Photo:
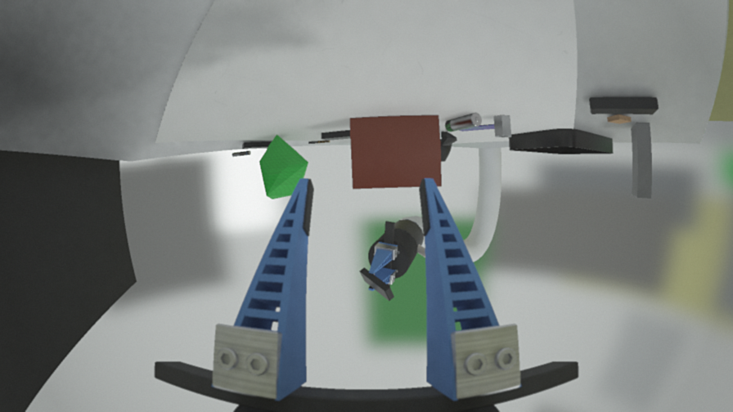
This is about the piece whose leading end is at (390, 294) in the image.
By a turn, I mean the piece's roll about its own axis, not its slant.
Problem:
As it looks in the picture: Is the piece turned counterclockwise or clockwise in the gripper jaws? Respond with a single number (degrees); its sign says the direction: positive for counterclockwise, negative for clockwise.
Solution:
+26
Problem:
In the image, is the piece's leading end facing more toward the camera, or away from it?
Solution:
toward
